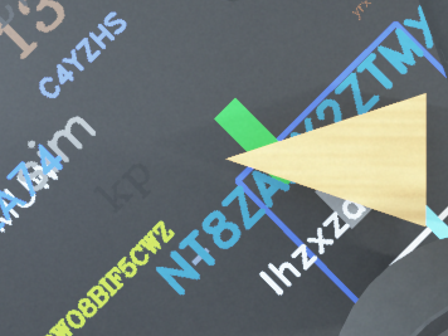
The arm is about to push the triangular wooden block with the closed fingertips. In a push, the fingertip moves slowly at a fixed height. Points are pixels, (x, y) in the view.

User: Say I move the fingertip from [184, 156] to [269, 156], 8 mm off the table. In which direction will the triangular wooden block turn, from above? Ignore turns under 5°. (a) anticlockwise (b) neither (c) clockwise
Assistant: b
